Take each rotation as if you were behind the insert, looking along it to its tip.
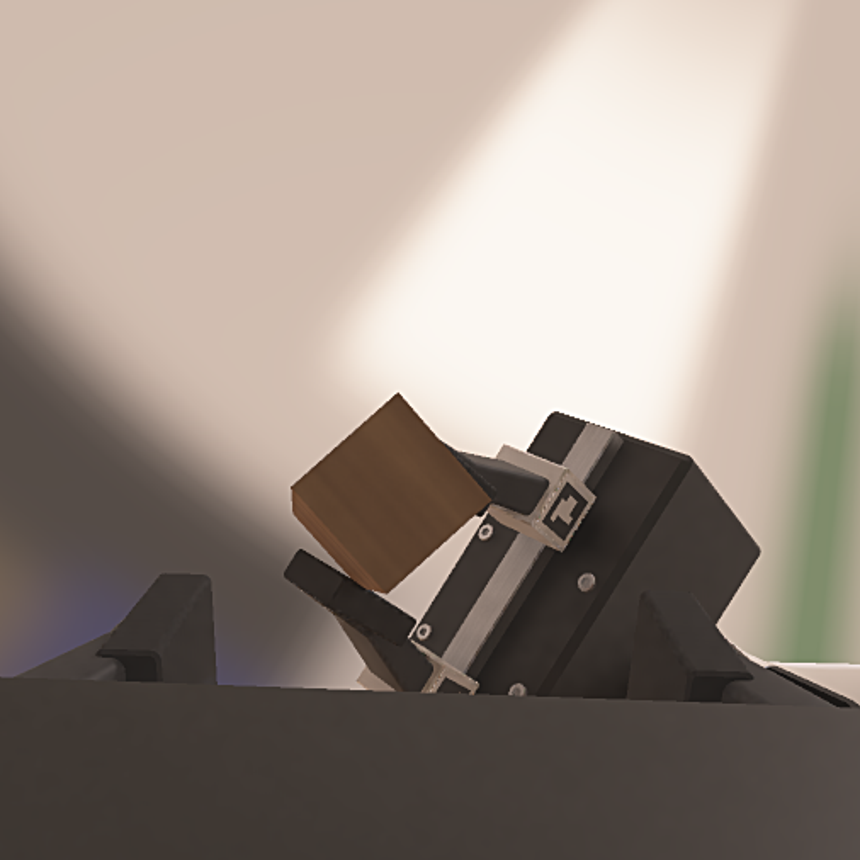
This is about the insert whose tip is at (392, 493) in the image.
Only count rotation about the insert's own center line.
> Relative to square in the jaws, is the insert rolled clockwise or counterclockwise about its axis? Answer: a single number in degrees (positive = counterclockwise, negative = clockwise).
16

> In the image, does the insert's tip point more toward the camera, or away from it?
toward

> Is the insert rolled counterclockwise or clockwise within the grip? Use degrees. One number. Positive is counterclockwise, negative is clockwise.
16
